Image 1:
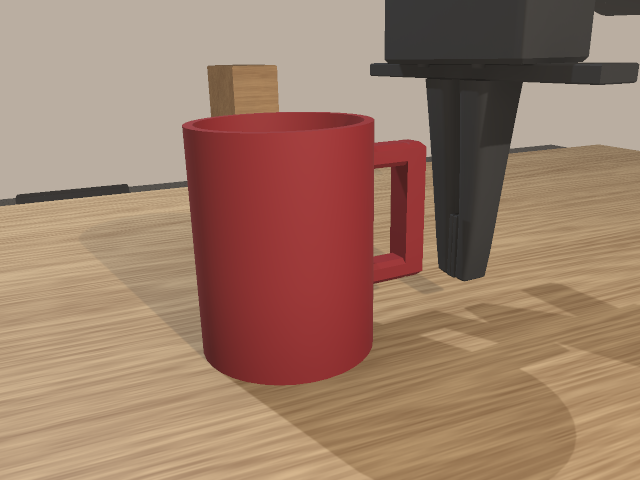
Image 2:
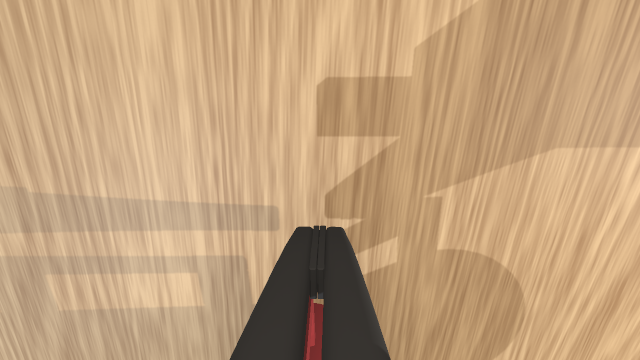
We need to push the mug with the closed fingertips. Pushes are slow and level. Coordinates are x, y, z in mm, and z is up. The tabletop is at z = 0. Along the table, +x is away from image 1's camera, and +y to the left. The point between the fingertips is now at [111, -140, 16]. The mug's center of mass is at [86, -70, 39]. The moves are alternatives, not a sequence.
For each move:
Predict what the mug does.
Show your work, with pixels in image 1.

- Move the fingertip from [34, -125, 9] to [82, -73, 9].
Center of mass: [299, 247]
Path: [468, 383] to [311, 321]
Looking along the push, its line passes 1 mm left of the center of mass.
That leaves almost no lever to turn it.
Answer: It slides along with almost no turn.

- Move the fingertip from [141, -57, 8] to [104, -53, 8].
Center of mass: [299, 247]
Path: [280, 270] to [264, 300]
Looking along the push, its line passes 19 mm right of the center of mass.
Pushing on the right turns it counterclockwise.
Answer: It slides, and turns counterclockwise by about 25° (seen from above).
